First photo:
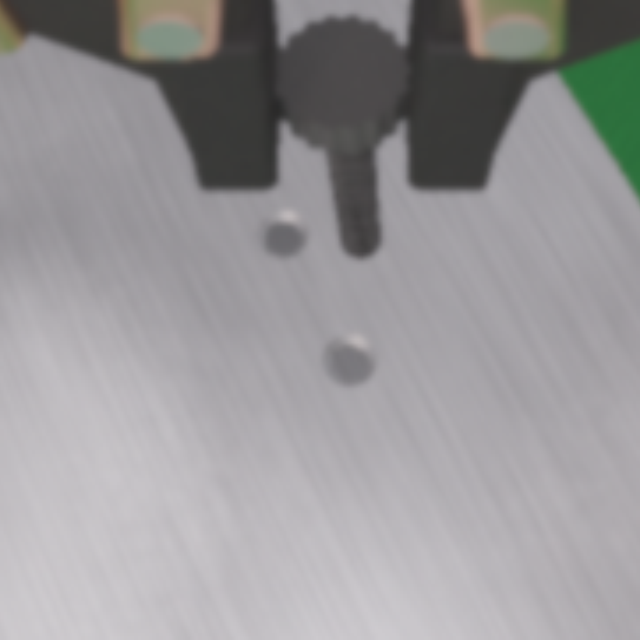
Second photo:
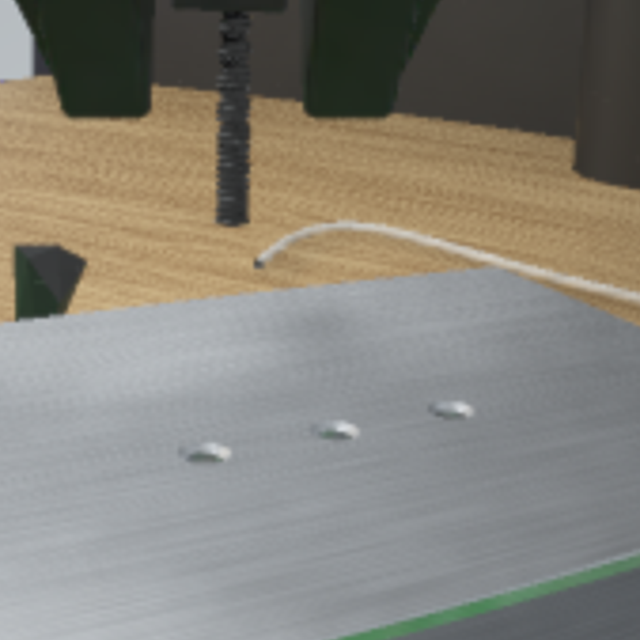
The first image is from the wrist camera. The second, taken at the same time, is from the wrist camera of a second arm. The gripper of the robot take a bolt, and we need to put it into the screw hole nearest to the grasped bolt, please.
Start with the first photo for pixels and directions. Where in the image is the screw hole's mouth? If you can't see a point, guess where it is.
[349, 360]

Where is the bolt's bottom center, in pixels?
[361, 241]

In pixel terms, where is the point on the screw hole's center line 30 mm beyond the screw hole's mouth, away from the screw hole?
[348, 280]

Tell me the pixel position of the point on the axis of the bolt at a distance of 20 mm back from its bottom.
[352, 162]

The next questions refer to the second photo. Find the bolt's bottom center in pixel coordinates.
[232, 223]

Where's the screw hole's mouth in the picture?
[204, 453]

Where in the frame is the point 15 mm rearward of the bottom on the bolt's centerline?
[233, 113]

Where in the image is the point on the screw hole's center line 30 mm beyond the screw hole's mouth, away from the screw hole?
[208, 252]

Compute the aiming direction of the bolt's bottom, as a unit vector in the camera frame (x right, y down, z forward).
[-0.01, 0.95, 0.32]

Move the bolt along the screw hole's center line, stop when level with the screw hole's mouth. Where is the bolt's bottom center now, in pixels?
[225, 458]

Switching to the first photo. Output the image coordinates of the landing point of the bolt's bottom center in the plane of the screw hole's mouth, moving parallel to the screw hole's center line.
[360, 340]

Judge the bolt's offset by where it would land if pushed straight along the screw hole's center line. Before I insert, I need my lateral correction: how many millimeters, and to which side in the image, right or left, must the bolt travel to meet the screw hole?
1.5 mm, left

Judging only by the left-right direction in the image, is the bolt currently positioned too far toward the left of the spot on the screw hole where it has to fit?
No

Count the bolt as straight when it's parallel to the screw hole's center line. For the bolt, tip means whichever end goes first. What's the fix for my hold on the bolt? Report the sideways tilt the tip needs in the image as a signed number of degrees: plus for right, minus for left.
-3°

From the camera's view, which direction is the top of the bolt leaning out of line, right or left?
Left

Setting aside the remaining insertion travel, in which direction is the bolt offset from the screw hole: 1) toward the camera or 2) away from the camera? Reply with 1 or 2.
2

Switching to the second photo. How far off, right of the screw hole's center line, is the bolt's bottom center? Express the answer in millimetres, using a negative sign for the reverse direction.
3.1

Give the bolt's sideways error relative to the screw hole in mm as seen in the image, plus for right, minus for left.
+3.1 mm

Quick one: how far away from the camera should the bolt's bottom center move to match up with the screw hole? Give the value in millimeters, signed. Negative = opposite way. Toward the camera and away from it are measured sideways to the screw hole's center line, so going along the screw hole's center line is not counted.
1.5

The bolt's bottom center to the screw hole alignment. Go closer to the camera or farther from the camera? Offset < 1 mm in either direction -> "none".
farther
